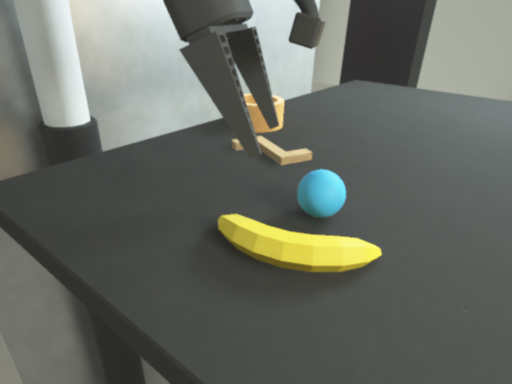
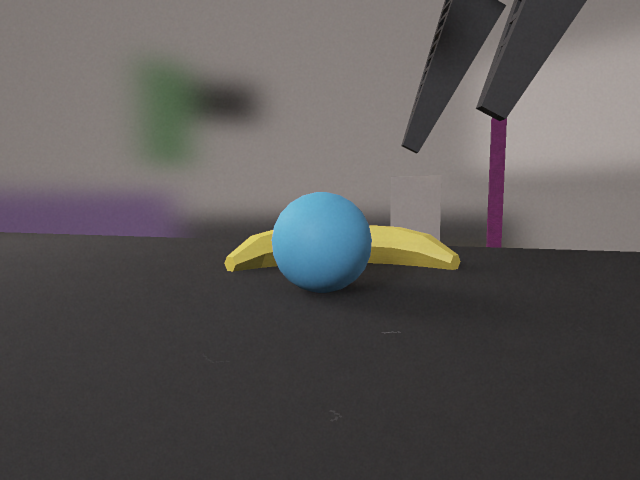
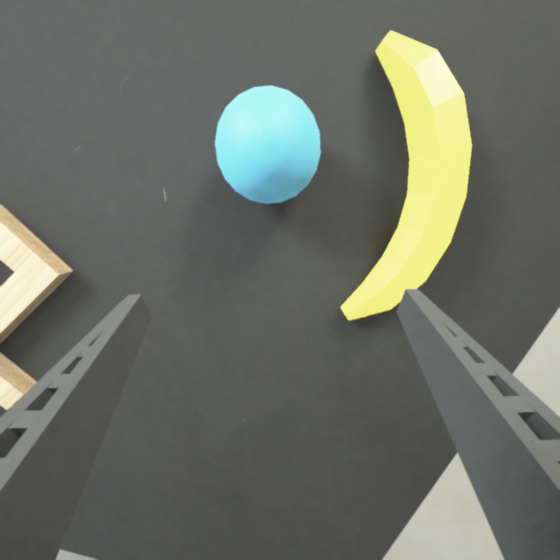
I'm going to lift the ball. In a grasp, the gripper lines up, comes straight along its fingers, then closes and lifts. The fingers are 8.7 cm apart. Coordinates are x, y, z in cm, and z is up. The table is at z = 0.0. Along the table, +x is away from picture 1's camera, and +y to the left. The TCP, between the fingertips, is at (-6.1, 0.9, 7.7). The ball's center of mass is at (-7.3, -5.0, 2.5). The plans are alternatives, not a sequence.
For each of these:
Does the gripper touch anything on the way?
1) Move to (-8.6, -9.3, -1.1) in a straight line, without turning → Yes
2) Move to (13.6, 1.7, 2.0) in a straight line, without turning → No
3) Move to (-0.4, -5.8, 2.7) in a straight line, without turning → Yes
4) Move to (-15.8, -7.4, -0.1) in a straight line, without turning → Yes
